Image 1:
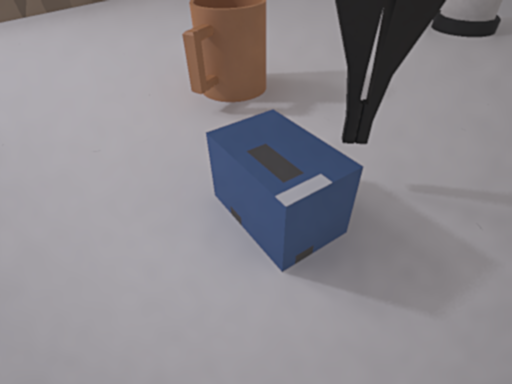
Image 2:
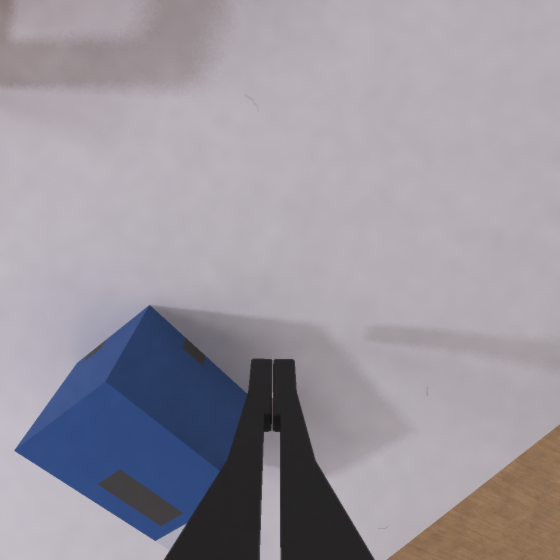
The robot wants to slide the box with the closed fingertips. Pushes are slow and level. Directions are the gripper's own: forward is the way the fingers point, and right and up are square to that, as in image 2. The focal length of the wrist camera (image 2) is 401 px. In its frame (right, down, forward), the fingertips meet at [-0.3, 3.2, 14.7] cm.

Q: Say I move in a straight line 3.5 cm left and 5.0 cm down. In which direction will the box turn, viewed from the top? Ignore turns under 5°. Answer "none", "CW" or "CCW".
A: CW
